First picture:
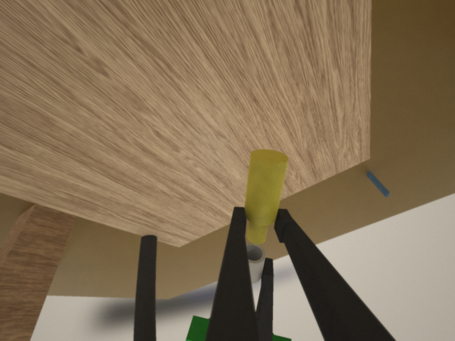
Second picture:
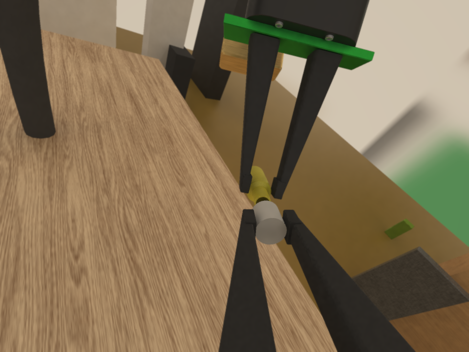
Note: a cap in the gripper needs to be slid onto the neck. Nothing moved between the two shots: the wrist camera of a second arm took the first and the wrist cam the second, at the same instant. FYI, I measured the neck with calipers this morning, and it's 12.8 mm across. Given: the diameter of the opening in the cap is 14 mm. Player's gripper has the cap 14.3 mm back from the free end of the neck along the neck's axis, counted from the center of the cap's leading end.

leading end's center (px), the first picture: (252, 252)
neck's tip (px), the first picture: (256, 237)
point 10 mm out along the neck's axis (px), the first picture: (254, 247)
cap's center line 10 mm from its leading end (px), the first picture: (251, 261)
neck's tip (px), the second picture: (262, 203)
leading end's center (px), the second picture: (264, 212)
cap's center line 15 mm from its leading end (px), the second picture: (268, 225)
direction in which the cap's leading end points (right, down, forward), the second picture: [-0.02, -0.35, 0.94]
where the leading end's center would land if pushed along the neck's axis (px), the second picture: (261, 202)
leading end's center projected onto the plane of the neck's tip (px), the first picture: (255, 237)
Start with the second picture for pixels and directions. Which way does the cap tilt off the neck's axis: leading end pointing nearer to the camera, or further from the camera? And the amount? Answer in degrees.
0°
